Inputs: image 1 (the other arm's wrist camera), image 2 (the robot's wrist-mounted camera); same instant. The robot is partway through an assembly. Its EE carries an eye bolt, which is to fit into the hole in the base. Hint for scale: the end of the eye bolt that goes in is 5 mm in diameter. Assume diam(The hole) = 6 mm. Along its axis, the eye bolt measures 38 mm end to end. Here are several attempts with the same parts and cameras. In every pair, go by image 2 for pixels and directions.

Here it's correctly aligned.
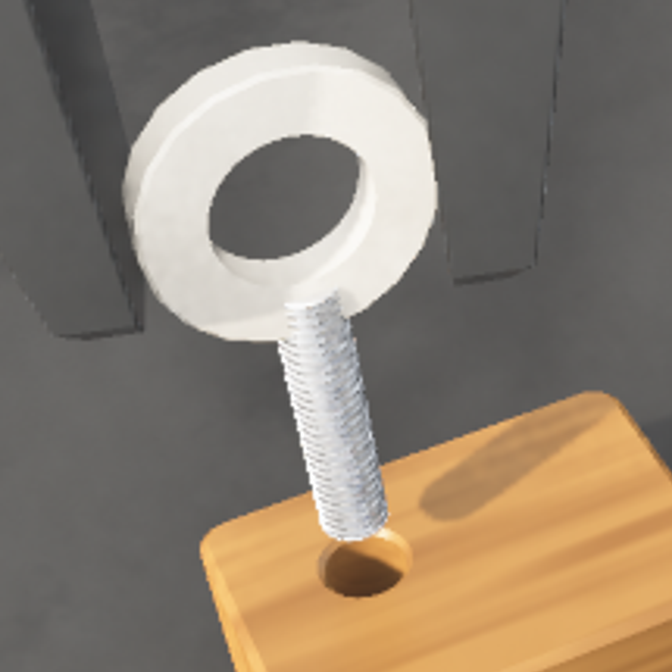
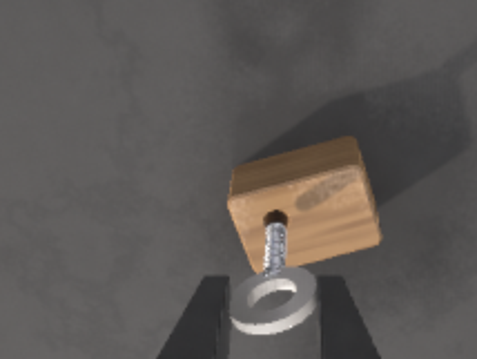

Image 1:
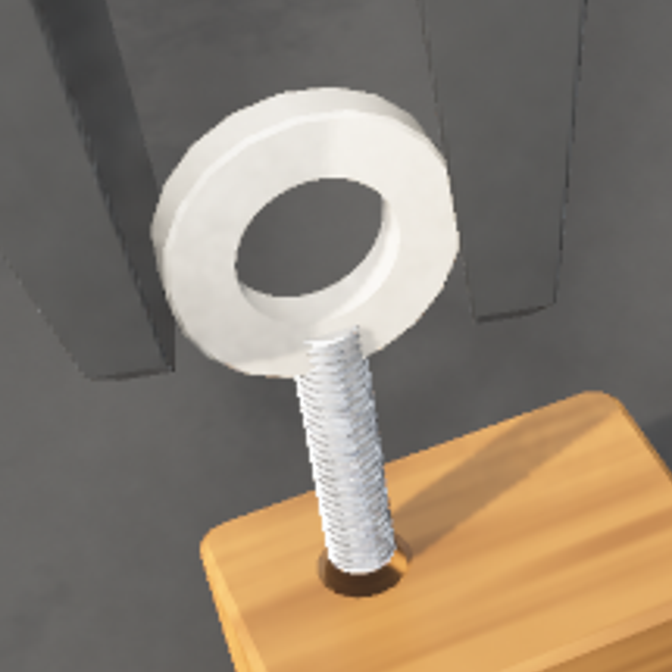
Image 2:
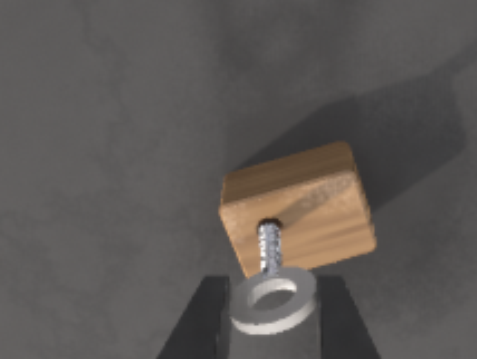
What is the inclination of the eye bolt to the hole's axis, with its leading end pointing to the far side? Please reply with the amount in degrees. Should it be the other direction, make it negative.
0.4

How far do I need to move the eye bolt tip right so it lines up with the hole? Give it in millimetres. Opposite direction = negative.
0.0

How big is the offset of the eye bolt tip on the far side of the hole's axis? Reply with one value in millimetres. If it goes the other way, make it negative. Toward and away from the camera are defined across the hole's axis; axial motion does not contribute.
0.0
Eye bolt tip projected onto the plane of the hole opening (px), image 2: (269, 229)

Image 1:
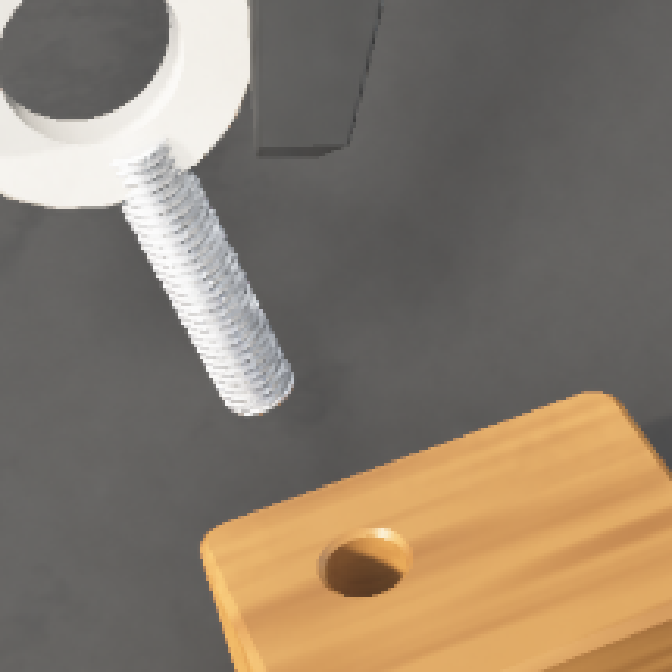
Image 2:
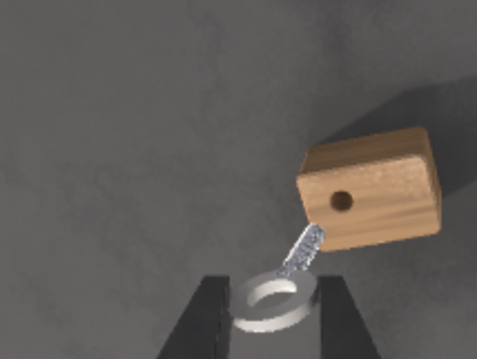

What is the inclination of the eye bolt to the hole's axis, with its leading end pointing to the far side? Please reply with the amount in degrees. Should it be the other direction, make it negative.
-2.5

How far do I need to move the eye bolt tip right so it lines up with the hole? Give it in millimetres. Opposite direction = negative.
4.5
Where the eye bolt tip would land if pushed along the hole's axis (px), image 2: (325, 197)

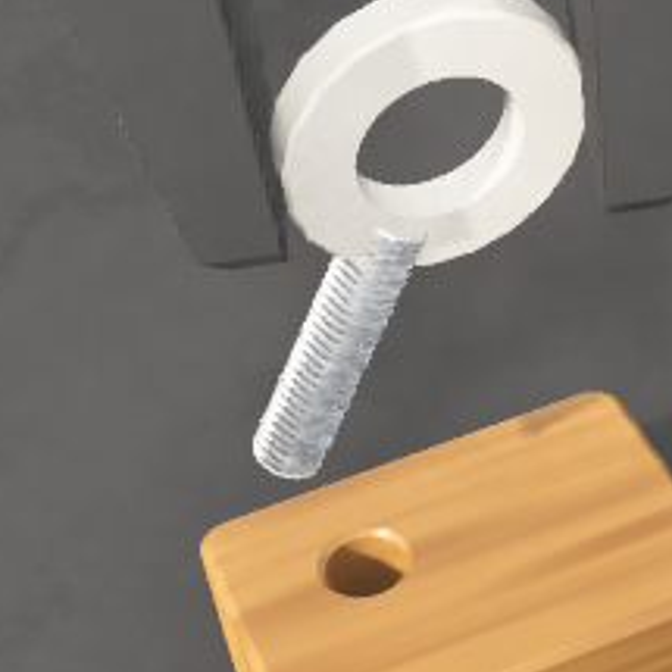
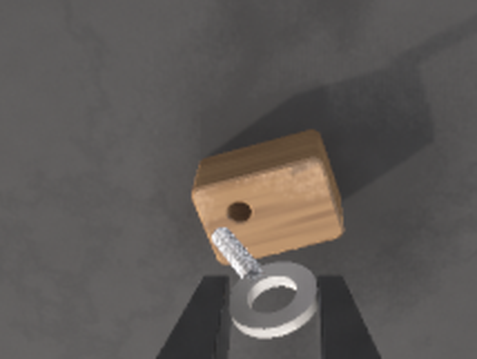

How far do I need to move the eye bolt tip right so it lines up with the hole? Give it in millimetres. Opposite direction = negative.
3.7
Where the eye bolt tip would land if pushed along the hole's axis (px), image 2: (224, 211)

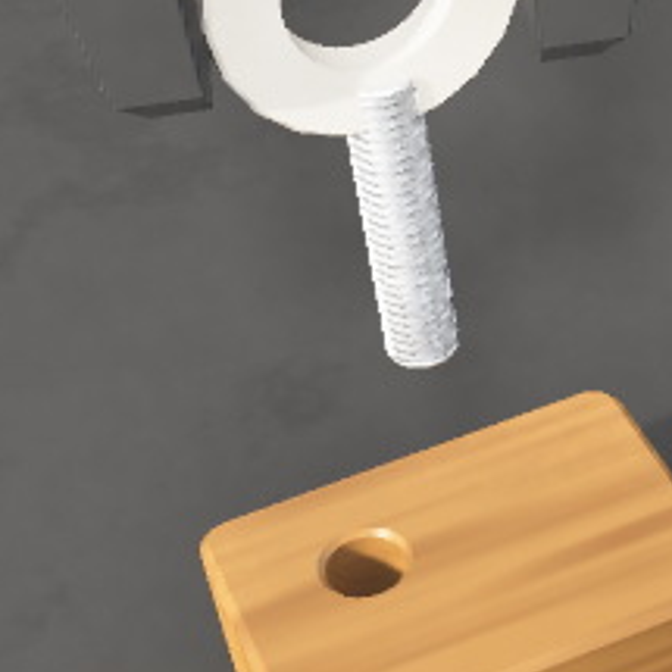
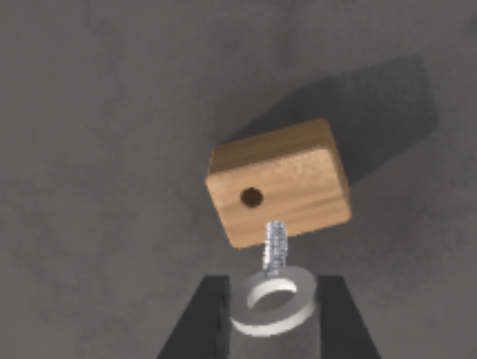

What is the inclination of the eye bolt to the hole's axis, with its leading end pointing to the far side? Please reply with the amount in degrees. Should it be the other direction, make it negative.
0.0

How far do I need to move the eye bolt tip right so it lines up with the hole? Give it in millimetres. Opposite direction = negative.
-6.6

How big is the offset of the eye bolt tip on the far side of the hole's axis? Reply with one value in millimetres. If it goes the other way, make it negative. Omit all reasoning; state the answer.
-2.5
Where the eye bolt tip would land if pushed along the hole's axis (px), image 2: (277, 191)
